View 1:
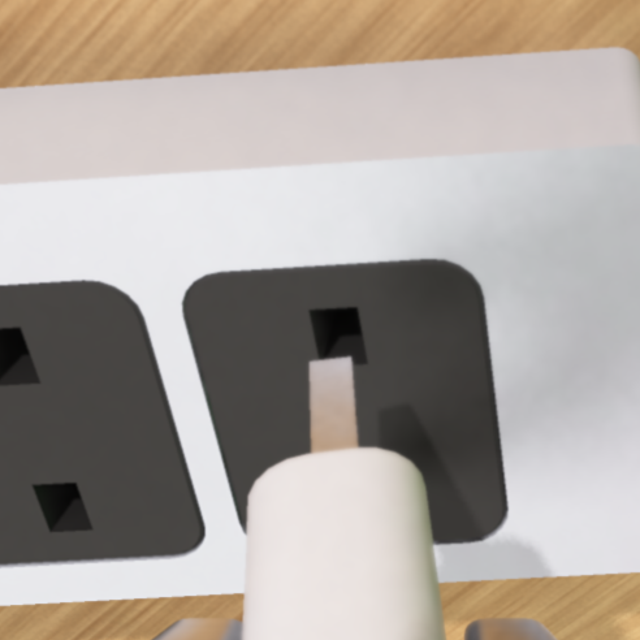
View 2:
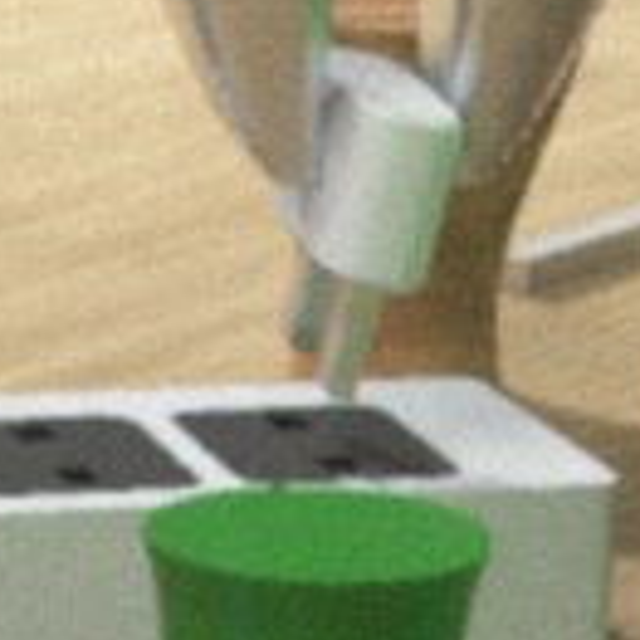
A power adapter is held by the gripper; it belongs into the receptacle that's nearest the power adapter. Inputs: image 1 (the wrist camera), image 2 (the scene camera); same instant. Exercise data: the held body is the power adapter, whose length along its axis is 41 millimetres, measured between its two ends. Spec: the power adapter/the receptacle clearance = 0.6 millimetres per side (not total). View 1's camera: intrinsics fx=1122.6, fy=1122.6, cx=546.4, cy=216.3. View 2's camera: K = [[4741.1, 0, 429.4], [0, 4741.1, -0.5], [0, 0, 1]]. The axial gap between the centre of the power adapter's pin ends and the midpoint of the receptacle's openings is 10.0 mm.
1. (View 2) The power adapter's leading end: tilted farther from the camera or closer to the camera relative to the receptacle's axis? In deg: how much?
Farther, 1°

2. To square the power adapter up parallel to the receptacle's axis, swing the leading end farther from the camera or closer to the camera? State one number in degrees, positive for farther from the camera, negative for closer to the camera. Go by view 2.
-1
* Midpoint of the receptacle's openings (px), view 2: (312, 442)

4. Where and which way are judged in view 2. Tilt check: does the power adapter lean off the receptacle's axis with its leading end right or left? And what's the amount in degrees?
Left, 11°

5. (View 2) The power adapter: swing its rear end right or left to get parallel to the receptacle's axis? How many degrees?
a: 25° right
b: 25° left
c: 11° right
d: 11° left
d
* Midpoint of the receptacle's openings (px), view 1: (354, 417)

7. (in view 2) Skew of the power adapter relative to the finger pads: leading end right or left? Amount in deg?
Left, 11°
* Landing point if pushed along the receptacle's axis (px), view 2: (312, 438)
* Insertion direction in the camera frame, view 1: [0.00, -0.48, 0.88]
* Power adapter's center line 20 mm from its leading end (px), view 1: (351, 619)
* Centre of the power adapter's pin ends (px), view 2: (315, 368)

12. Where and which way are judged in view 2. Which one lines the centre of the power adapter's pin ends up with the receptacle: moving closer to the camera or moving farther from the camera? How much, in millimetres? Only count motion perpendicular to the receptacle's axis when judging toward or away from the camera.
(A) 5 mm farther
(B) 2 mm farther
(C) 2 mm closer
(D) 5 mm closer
C

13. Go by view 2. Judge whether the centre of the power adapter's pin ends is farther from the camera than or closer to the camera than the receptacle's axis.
Farther

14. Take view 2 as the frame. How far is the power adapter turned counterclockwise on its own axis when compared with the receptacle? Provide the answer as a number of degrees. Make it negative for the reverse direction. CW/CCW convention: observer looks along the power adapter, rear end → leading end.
-4
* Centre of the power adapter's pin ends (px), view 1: (343, 461)
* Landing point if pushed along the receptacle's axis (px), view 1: (356, 401)
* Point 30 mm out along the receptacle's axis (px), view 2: (322, 229)
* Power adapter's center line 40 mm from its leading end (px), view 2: (385, 91)
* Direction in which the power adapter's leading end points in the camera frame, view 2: [-0.24, 0.96, 0.17]
